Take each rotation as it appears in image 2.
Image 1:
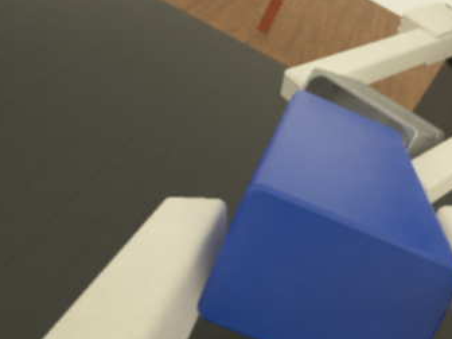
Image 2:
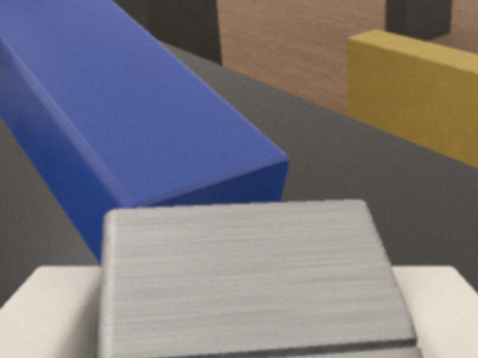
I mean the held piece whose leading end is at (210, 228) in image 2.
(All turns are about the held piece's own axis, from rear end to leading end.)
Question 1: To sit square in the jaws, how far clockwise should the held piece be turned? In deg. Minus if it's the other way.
21.8
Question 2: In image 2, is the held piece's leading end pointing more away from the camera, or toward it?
toward
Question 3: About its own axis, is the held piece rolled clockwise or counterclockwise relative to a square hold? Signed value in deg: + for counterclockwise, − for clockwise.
21.8
